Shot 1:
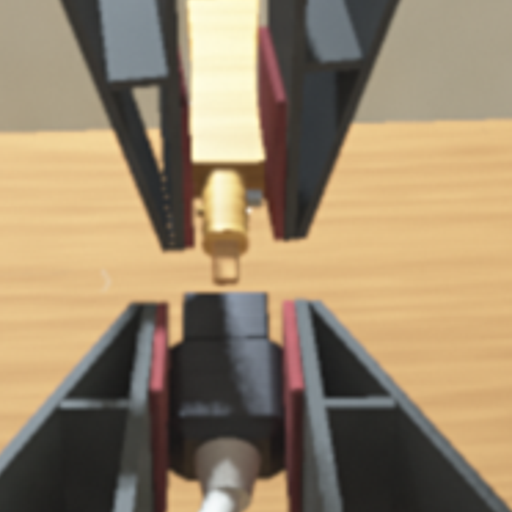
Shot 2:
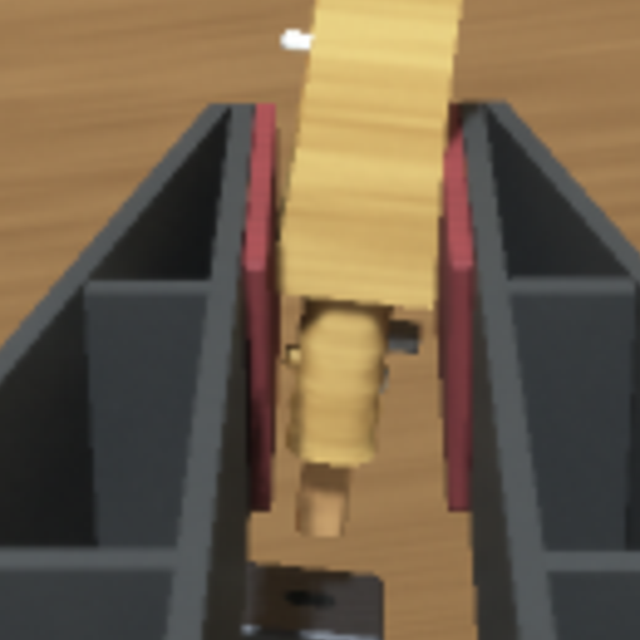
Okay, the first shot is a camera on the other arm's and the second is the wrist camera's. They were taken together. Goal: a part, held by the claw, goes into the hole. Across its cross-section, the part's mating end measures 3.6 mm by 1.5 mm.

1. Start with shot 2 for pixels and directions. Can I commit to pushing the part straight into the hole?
Yes. It's lined up and straight, so guide it straight in.
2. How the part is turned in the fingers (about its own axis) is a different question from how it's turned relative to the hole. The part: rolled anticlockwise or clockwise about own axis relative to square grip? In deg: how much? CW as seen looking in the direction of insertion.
Can't tell exactly from this view: probably between 17 degrees clockwise and 16 degrees anticlockwise. I'd look again from closer, or from another side.
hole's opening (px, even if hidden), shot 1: (225, 313)
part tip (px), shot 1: (225, 281)
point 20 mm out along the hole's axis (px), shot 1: (224, 210)
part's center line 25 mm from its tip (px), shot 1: (224, 159)
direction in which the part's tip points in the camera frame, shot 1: [-0.03, 0.72, -0.69]
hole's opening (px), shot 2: (309, 599)
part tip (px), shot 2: (319, 530)
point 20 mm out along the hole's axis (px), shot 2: (340, 357)
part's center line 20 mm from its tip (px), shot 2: (350, 282)
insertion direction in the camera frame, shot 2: [-0.09, 0.90, 0.43]
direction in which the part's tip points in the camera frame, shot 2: [-0.09, 0.90, 0.43]
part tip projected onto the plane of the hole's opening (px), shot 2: (310, 599)
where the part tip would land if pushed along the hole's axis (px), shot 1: (226, 313)
